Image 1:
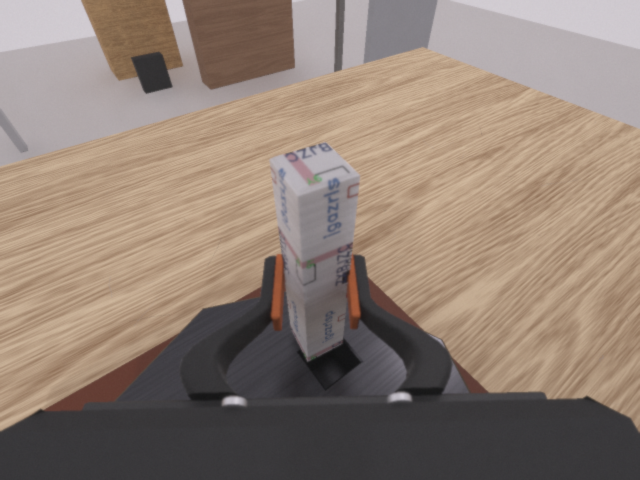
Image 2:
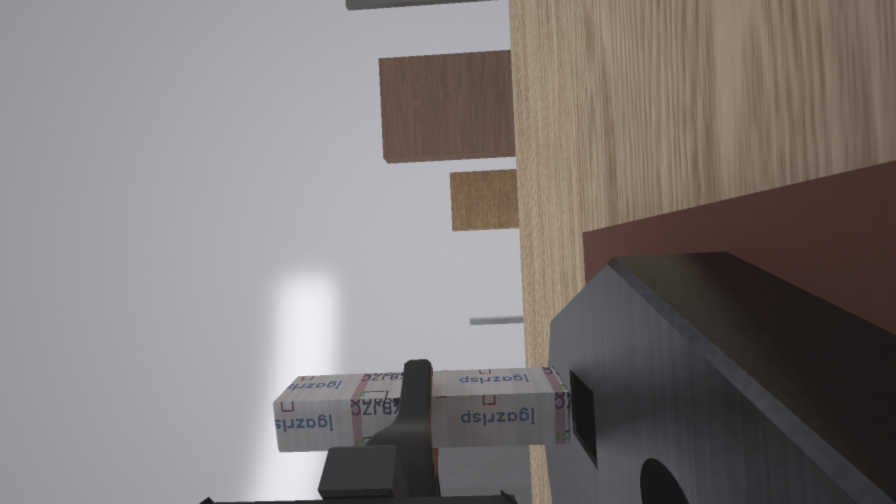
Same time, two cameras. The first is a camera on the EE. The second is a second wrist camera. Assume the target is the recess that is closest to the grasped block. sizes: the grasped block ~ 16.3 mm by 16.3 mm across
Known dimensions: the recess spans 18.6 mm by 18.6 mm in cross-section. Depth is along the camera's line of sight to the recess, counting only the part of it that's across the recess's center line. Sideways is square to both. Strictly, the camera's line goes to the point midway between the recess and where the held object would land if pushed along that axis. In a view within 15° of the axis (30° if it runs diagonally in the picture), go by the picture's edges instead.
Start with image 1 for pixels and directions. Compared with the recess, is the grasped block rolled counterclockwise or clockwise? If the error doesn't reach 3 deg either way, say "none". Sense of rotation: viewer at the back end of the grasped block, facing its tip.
clockwise
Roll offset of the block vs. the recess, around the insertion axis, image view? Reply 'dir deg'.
cw 8
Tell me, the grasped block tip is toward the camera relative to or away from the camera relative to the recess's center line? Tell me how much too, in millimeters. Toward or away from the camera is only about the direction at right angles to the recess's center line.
away, 7 mm
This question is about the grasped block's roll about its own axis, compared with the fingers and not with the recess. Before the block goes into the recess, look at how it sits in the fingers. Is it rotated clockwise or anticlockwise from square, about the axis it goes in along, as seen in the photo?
It's rotated anticlockwise from square.
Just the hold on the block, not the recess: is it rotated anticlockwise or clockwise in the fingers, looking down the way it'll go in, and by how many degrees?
Anticlockwise, 27°
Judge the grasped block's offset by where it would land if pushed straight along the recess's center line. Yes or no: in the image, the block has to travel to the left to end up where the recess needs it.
No
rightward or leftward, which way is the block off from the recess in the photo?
leftward
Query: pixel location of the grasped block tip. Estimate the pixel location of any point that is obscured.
[316, 337]
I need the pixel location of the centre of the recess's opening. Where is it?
[329, 356]
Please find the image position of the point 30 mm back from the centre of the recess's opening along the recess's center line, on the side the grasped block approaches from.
[331, 320]
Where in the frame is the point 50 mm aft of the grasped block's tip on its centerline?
[315, 264]
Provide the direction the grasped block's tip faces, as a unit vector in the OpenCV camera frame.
[0.00, 0.68, 0.73]
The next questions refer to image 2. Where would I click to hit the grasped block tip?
[563, 402]
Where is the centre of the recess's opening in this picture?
[582, 414]
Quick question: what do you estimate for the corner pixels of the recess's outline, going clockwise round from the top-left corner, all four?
[570, 371], [592, 393], [596, 465], [573, 431]
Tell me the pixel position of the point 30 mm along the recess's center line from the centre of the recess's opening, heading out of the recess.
[478, 417]
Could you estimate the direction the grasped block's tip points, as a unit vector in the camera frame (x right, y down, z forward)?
[1.00, -0.05, -0.03]
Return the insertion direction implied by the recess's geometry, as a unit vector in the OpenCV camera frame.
[1.00, -0.05, -0.03]
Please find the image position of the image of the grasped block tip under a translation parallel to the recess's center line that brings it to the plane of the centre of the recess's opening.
[572, 402]
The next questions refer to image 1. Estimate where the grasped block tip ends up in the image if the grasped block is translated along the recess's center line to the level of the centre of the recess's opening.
[316, 340]
